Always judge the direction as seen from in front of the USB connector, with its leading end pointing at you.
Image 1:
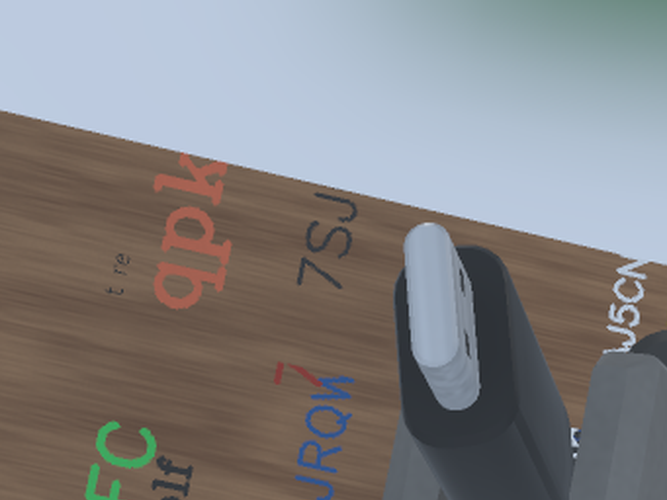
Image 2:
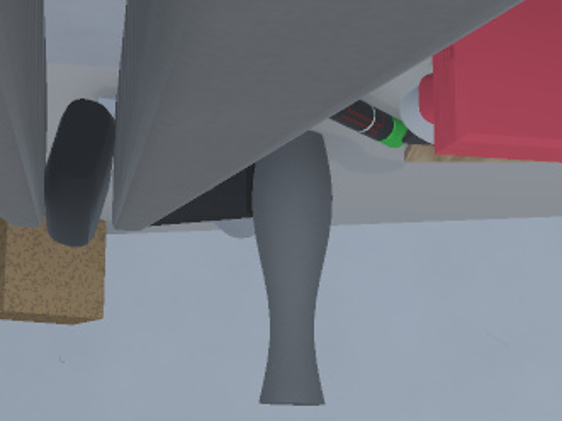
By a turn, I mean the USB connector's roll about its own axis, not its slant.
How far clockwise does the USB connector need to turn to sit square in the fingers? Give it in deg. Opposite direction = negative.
15

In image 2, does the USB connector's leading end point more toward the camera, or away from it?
away

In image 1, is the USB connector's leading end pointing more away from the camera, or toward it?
toward
